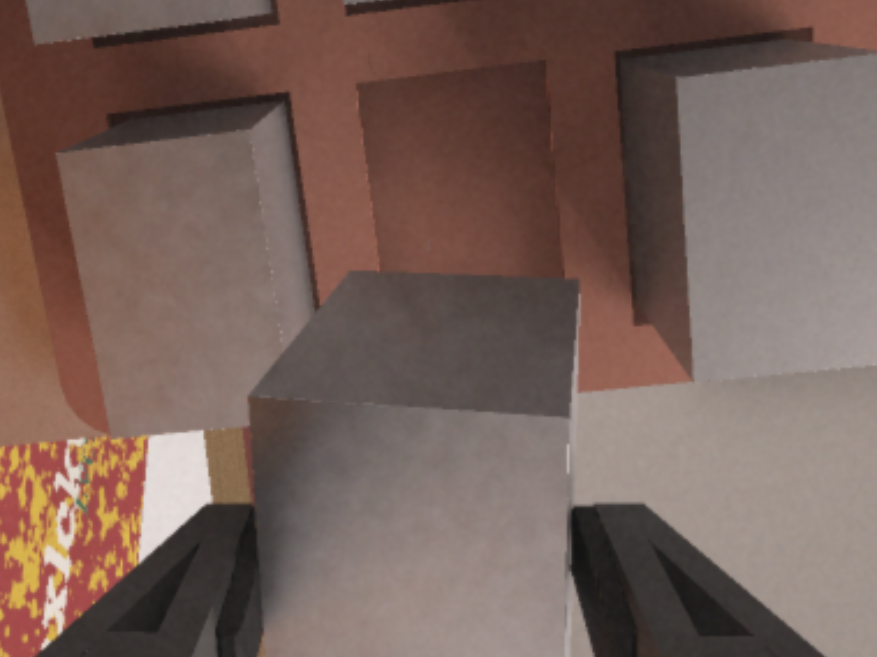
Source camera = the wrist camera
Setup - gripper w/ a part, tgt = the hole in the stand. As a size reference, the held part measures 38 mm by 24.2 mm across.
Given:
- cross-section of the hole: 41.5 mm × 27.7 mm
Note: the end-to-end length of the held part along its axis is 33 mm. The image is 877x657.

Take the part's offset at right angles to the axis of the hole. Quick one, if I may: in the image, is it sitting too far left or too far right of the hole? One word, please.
left
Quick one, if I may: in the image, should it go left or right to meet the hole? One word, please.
right
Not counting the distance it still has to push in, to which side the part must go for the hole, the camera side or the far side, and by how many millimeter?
To the camera side, 15 mm.
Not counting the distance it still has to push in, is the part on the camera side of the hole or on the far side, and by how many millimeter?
On the far side, 15 mm.
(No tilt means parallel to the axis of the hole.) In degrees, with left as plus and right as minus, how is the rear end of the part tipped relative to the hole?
+10°
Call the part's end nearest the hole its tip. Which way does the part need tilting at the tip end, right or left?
Left
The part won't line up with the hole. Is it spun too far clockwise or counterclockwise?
It's spun 6° too far clockwise.
